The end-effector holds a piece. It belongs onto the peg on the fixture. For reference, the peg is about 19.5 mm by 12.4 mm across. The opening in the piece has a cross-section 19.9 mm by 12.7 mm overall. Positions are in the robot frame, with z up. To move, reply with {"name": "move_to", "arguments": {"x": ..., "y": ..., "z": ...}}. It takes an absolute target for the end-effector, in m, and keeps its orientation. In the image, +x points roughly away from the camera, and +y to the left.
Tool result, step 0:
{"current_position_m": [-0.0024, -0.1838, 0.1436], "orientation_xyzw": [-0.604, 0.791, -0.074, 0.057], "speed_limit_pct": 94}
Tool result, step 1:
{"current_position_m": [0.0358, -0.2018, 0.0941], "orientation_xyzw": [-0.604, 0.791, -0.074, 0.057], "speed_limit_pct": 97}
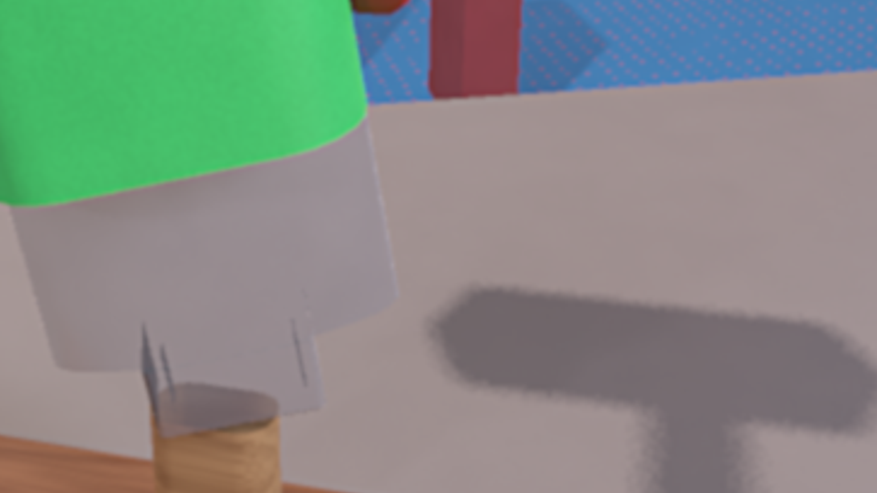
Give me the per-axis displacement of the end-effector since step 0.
[0.0382, -0.0180, -0.0495]

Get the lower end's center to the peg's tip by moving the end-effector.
{"name": "move_to", "arguments": {"x": 0.0391, "y": -0.1976, "z": 0.0896}}
